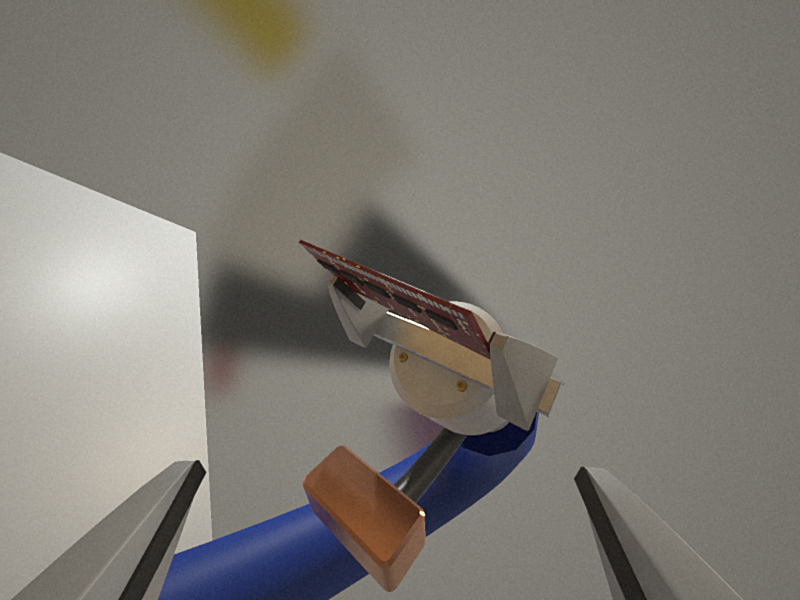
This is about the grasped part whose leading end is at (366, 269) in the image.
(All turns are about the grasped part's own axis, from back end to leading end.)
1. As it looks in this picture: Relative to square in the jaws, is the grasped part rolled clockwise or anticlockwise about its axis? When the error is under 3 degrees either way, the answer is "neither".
clockwise
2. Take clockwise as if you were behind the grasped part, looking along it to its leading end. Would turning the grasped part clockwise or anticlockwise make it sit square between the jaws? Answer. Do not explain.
clockwise
